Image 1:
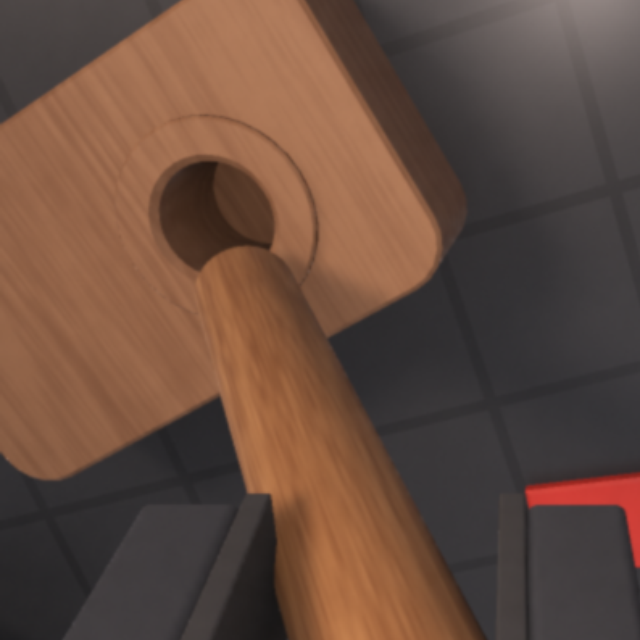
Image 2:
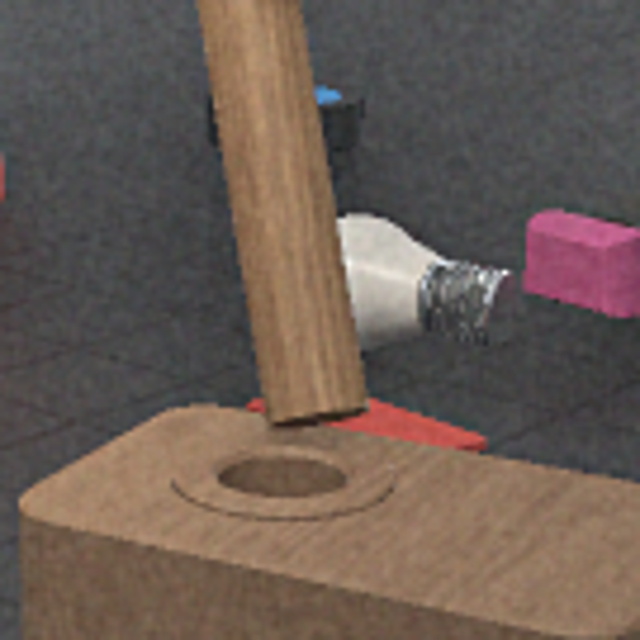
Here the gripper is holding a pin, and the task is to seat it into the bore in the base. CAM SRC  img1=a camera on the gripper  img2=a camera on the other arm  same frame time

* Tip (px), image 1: x=246, y=293
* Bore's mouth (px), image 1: x=213, y=222
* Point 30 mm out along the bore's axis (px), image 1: x=104, y=288
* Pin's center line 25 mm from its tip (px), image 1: x=278, y=374
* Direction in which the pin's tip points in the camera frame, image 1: [-0.37, -0.42, 0.83]
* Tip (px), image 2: x=318, y=419
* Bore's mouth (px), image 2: x=283, y=471
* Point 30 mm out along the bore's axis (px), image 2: x=287, y=235
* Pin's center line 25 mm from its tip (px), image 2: x=286, y=228
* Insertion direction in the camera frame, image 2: [-0.01, 0.93, 0.37]
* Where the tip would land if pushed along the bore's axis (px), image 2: x=318, y=447
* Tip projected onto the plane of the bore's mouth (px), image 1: x=256, y=285

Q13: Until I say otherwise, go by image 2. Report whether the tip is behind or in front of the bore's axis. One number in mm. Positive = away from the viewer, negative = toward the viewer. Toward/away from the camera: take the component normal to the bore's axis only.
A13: 8.9

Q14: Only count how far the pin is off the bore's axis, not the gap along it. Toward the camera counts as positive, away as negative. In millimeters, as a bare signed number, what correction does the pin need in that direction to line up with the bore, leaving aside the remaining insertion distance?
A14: 8.9

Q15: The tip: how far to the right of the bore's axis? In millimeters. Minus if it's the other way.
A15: 4.3

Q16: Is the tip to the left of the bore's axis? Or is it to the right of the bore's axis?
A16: Right

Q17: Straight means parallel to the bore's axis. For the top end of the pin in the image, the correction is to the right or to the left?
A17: right

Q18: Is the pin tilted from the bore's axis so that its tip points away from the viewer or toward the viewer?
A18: Toward

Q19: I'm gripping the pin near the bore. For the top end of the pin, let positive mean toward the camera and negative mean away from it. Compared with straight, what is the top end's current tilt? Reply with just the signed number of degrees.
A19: -26
